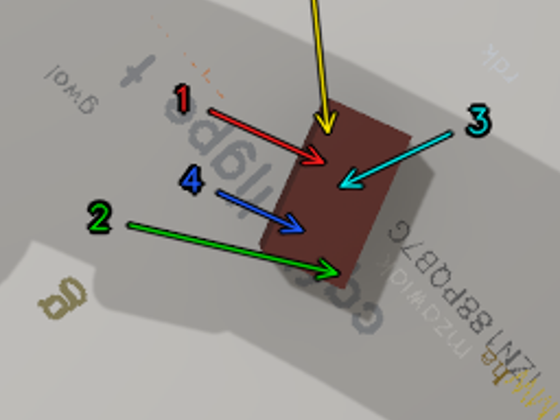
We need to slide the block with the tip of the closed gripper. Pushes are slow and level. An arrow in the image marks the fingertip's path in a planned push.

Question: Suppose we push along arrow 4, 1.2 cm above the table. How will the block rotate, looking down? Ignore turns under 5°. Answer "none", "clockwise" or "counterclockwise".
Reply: counterclockwise

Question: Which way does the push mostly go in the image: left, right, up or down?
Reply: right

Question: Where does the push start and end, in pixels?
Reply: From [218, 192] to [301, 230]
